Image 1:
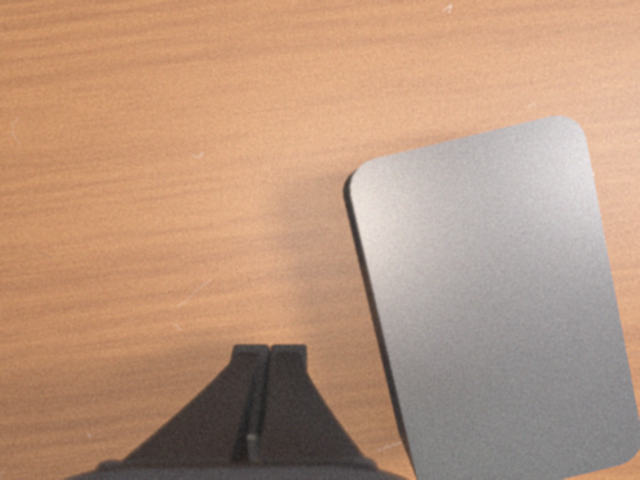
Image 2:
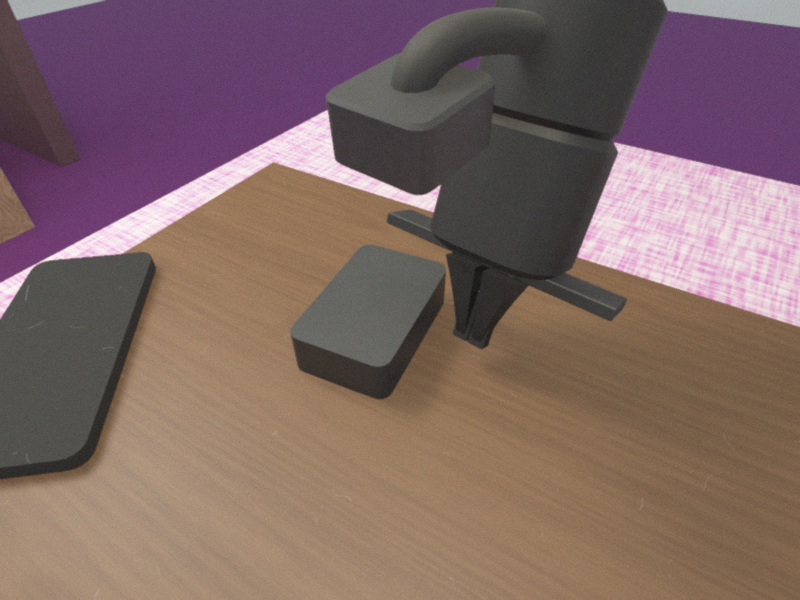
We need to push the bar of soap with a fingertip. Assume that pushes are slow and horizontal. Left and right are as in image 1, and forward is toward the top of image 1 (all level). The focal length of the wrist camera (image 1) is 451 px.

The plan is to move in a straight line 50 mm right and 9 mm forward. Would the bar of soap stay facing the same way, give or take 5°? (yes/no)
yes

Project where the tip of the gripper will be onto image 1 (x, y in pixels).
[466, 319]

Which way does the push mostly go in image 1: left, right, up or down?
right

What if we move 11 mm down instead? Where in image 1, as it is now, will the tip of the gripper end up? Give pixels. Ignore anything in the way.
[274, 342]

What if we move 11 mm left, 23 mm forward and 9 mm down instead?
[230, 261]
